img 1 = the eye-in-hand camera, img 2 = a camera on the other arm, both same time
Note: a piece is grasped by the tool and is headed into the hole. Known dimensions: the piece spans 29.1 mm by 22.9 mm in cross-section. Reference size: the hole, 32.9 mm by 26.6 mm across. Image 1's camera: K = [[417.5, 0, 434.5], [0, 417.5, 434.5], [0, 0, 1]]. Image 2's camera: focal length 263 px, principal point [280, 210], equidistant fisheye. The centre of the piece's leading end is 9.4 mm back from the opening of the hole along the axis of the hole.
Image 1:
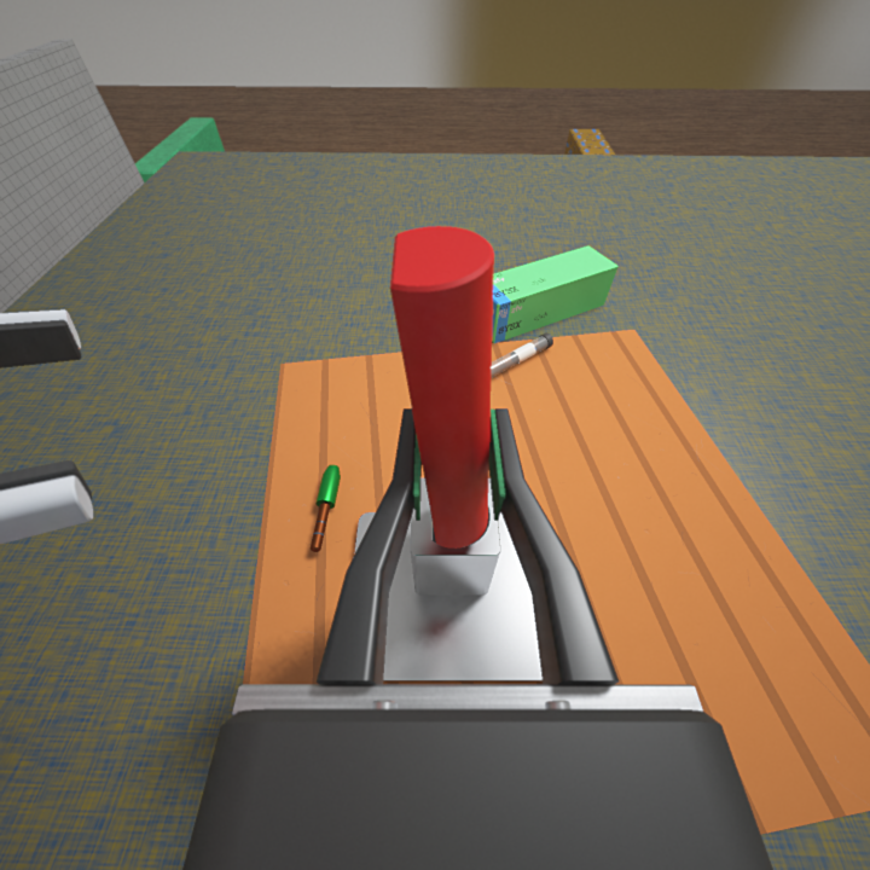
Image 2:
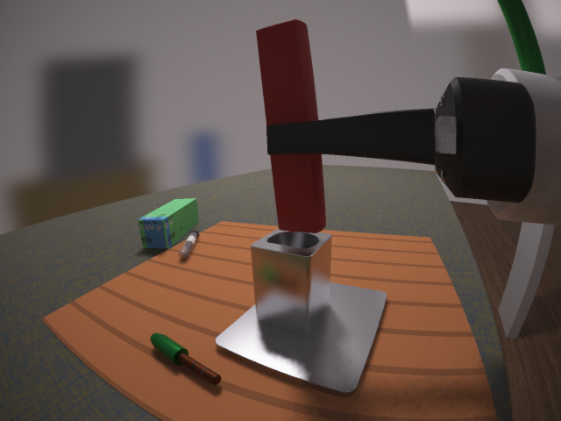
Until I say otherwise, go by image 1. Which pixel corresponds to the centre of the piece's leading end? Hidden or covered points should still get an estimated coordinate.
[454, 518]
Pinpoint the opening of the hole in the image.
[454, 514]
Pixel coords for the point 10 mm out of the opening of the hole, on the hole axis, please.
[455, 503]
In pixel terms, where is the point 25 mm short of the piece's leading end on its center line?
[451, 486]
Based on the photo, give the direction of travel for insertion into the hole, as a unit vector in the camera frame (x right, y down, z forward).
[0.00, 0.62, 0.79]
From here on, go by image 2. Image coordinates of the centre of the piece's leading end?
[302, 227]
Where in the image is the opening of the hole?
[292, 239]
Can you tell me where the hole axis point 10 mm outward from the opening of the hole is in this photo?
[292, 224]
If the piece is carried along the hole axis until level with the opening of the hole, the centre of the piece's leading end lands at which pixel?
[302, 241]
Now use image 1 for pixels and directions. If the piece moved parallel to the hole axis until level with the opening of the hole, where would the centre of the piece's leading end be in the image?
[453, 527]
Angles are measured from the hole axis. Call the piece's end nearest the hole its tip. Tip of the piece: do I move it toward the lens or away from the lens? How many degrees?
Away from the lens, 2°
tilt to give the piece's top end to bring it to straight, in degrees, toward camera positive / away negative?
+2°
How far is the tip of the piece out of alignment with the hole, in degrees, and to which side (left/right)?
5 degrees, right
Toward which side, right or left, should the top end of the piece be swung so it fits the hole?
right
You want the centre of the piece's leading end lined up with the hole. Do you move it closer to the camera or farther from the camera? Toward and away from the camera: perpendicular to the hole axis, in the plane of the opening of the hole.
Farther
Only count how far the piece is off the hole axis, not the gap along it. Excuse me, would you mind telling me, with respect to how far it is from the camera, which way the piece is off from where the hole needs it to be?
Too near the camera
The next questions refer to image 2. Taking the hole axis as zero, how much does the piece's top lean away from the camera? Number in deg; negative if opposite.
-3
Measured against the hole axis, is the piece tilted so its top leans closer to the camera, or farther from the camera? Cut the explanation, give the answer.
Closer
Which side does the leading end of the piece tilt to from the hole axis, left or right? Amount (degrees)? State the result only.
4° right
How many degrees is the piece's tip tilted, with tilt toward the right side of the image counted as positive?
4°
